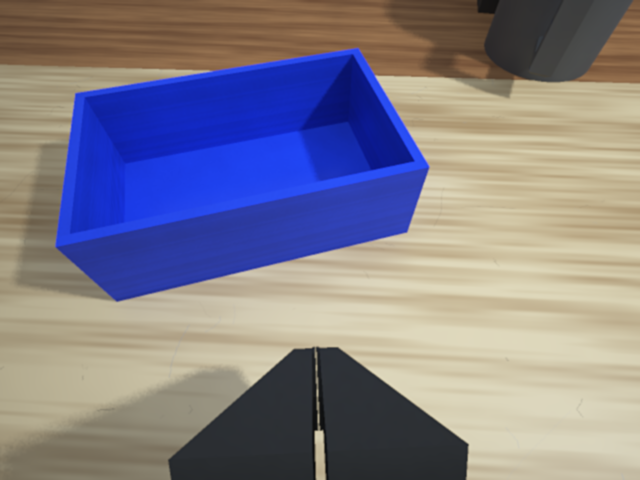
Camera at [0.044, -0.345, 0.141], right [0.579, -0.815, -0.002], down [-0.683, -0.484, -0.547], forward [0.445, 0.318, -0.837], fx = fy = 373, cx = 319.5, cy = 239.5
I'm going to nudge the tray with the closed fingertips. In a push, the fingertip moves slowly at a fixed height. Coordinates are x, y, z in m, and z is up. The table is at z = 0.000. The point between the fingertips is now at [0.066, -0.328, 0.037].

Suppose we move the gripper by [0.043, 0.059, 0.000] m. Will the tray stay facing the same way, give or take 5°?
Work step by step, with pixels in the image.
The push goes from [316, 361] to [255, 175].
In the image, it goes mostly up.
The center of mass is at [248, 173]. Projected to the push's height, it's at [240, 138].
The push's line passes through the center of mass.
Pushing up, through the center of mass, slides it with almost no turn.
Answer: Yes.

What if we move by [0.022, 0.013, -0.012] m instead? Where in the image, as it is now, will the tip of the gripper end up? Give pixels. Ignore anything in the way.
[322, 293]

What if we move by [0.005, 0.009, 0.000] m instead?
[301, 330]

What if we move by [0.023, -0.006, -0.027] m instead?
[366, 339]
